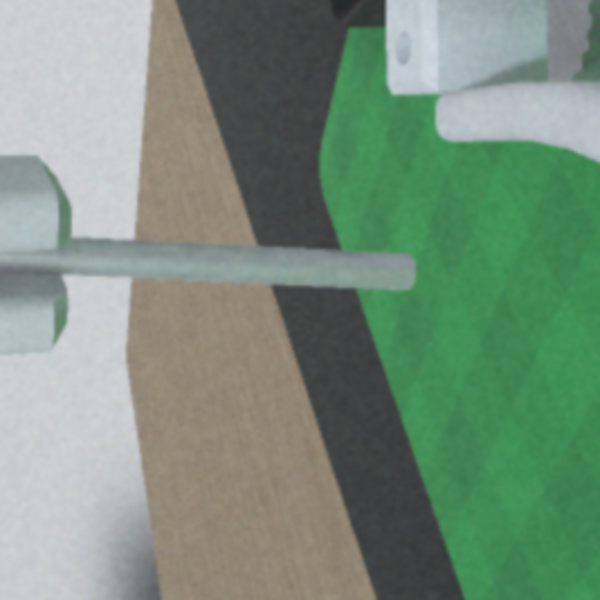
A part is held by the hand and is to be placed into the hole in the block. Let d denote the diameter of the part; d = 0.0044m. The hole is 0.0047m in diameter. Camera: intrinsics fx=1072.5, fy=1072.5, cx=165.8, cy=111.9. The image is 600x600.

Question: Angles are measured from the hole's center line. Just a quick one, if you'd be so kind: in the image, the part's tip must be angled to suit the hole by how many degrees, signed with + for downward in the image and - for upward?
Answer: -5°
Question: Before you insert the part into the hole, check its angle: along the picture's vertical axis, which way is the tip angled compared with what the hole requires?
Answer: Down
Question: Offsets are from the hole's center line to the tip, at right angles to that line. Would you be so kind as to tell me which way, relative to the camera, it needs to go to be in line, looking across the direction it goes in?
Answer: Away from the camera
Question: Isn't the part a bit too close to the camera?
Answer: Yes
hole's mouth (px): (403,48)
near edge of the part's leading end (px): (415,273)
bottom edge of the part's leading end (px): (406,290)
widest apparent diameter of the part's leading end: 36 px
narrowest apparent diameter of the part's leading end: 17 px
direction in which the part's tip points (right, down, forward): [0.97, 0.08, 0.24]
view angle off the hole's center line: 62°
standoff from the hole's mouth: 8 mm
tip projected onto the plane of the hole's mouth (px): (464,269)
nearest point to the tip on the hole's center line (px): (351,47)
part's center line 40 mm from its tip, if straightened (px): (93,288)
